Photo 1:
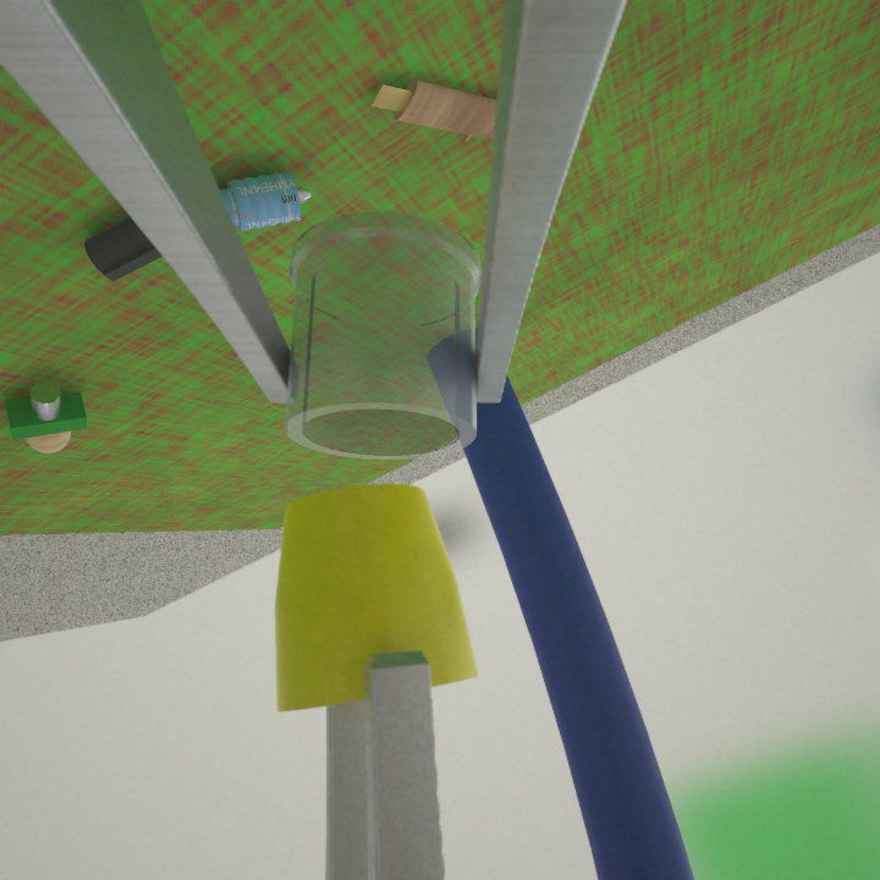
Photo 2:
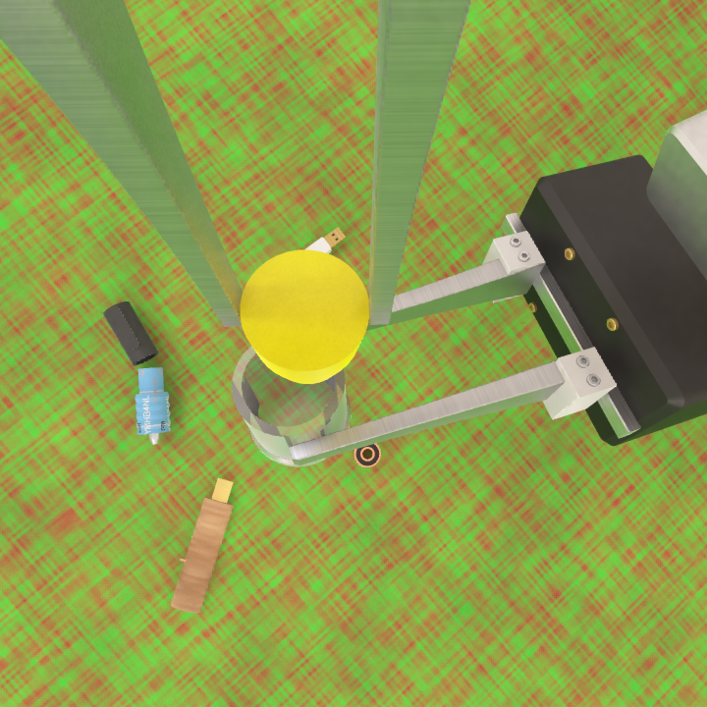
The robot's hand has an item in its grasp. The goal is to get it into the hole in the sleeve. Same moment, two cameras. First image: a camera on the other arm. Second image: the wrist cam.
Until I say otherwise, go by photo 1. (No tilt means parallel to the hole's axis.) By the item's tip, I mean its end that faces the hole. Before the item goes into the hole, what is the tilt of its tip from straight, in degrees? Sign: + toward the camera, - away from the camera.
-2°
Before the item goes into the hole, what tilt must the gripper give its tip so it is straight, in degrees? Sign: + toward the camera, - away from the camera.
+2°
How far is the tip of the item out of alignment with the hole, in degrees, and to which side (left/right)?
9 degrees, left
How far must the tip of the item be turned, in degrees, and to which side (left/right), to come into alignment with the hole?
9 degrees, right
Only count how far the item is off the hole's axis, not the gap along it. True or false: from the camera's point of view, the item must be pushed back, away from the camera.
True
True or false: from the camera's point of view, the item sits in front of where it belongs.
True
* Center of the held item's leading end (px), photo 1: (356, 503)
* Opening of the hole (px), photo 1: (381, 435)
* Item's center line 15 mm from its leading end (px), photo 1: (365, 581)
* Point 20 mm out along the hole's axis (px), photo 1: (379, 527)
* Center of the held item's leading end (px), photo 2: (308, 344)
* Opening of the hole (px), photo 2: (288, 381)
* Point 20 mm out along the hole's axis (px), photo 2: (281, 359)
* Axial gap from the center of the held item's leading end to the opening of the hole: 17 mm
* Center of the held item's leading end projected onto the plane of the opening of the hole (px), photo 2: (312, 364)
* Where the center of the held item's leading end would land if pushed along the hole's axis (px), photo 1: (359, 420)
